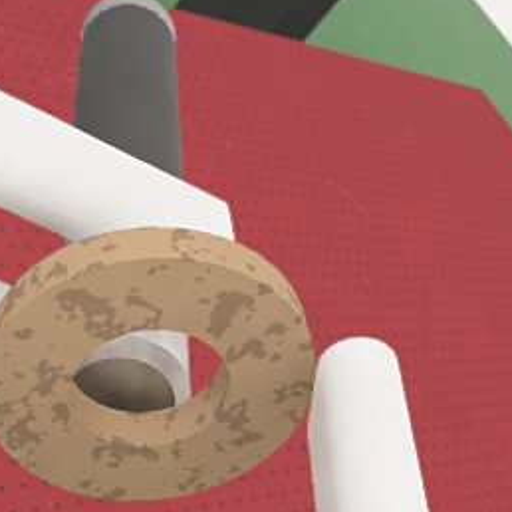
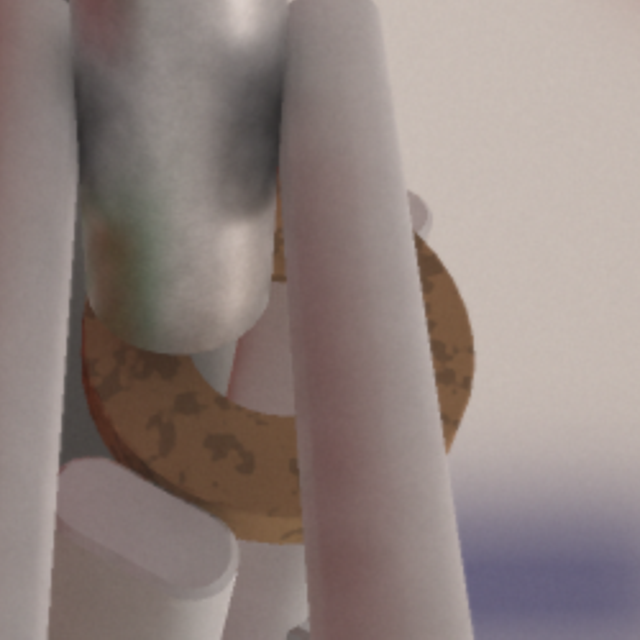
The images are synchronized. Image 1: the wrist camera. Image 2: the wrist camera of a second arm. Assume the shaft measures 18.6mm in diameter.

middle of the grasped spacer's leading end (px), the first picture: (145, 356)
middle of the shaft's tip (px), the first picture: (119, 402)
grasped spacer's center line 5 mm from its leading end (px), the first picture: (149, 385)
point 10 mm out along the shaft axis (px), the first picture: (118, 452)
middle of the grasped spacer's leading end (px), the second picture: (279, 329)
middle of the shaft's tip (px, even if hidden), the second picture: (178, 293)
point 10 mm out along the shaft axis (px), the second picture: (178, 355)
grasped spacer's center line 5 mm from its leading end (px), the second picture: (273, 354)
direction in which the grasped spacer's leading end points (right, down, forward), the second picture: [0.06, -0.67, -0.74]
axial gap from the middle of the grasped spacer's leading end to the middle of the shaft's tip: 3 mm
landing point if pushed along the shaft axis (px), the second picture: (280, 307)
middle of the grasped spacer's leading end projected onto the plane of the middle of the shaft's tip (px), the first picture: (145, 341)
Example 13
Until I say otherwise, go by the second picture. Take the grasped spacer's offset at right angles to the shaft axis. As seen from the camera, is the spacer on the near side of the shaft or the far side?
near
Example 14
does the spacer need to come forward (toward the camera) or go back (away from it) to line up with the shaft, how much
back, 1 mm
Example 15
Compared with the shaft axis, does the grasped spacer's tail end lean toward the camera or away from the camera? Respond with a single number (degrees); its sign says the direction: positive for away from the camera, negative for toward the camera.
8
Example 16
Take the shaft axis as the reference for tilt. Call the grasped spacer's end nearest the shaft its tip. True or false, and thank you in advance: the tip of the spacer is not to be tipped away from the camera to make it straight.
False
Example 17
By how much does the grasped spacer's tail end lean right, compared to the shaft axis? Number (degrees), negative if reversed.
-4
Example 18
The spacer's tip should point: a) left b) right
a
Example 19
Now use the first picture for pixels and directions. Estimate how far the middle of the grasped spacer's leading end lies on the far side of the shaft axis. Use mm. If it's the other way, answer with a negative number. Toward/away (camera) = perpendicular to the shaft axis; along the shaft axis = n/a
-10
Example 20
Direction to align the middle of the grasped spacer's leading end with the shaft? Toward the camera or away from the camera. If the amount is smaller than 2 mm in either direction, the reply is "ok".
away
